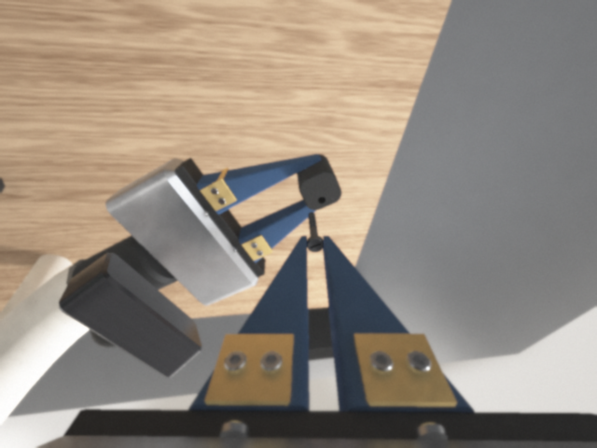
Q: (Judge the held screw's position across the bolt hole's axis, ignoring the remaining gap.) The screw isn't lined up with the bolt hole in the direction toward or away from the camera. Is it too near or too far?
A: Too near

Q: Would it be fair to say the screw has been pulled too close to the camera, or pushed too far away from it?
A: pulled

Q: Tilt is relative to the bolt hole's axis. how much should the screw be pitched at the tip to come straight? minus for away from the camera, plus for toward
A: +3°

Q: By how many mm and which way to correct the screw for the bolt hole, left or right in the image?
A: 8 mm right

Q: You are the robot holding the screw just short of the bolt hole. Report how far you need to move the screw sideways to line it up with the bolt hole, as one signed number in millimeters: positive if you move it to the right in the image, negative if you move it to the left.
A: +8 mm

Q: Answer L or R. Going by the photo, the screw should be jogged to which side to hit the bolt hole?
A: R
